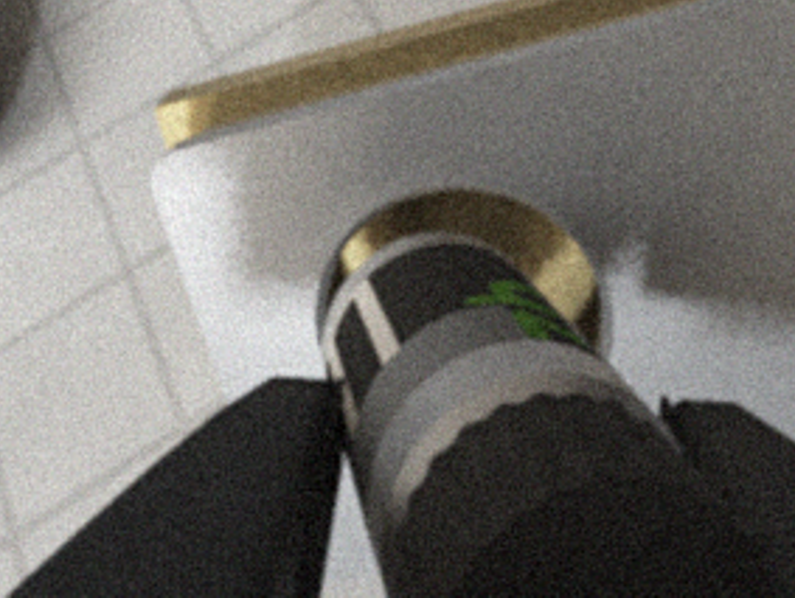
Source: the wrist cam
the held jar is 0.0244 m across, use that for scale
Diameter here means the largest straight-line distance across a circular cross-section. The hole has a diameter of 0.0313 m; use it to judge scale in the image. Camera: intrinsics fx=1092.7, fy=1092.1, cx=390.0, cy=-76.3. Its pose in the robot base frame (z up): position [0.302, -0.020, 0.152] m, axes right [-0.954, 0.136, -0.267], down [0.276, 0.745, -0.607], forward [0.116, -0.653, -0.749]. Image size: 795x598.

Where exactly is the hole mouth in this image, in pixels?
(463, 325)

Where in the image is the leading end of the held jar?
(430, 338)

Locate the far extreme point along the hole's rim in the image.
(458, 450)

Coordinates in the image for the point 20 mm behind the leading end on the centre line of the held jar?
(477, 421)

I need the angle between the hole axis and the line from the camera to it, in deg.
30

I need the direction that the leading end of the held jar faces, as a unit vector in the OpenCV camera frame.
[-0.18, 0.00, 0.98]

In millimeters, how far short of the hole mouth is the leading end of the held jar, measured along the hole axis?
3 mm

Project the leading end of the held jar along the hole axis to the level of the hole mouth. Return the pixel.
(431, 322)

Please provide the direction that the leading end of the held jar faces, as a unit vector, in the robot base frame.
[0.28, -0.67, -0.69]

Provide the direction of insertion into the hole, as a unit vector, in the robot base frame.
[0.00, -0.76, -0.64]

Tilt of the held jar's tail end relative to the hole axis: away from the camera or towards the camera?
towards

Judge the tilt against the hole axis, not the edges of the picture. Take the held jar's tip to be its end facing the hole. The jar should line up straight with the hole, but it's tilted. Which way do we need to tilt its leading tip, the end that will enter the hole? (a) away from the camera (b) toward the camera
b

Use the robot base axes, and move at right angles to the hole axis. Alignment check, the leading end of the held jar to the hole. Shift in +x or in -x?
-x

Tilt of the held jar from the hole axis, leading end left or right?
left

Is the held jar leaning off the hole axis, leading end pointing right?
no
